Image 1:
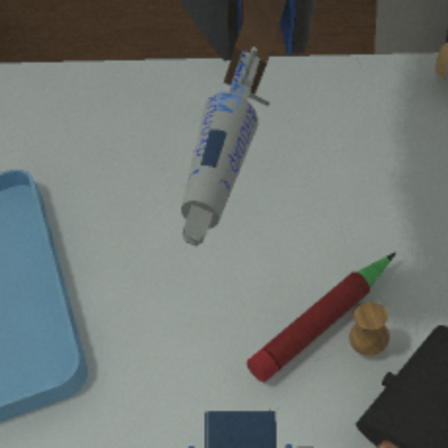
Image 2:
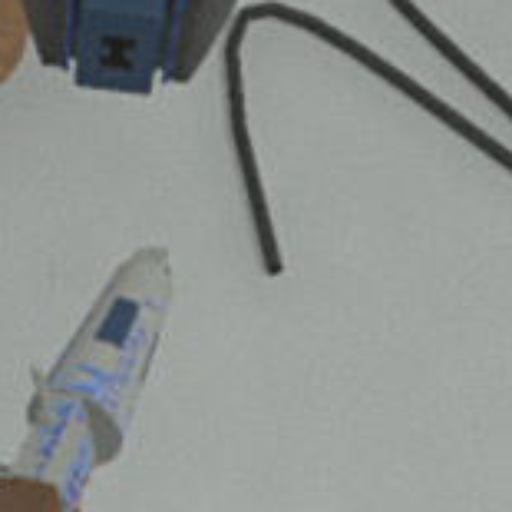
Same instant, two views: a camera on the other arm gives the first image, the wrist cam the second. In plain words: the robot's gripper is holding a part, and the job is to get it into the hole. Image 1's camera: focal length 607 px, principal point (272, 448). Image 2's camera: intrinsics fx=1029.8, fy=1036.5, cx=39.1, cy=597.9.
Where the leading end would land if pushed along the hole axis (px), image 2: (174, 76)
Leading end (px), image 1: (191, 241)
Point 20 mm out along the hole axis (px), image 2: (105, 135)
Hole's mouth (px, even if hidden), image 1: (240, 422)
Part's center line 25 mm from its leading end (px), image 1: (222, 145)

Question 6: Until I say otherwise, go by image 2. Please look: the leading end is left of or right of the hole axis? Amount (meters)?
Right, 0.0093 m

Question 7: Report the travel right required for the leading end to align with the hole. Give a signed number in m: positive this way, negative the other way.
-0.0093

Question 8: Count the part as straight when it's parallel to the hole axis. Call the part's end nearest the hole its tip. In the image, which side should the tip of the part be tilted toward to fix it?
Left
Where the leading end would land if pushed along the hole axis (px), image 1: (189, 427)

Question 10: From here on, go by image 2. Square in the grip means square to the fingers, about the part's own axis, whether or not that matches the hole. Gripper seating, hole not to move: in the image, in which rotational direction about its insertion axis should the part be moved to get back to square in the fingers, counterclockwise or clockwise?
Clockwise

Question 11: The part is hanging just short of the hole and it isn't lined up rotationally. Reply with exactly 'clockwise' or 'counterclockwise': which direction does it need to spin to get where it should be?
clockwise
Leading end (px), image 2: (158, 254)
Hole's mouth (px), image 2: (116, 53)
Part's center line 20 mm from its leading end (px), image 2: (109, 355)

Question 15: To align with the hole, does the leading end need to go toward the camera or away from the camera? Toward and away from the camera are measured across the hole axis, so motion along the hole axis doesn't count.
Toward

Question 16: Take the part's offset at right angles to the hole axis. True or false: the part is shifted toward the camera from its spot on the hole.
False
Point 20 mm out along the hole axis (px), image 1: (238, 324)

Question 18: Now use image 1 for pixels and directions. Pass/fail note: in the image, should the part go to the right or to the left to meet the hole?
To the right
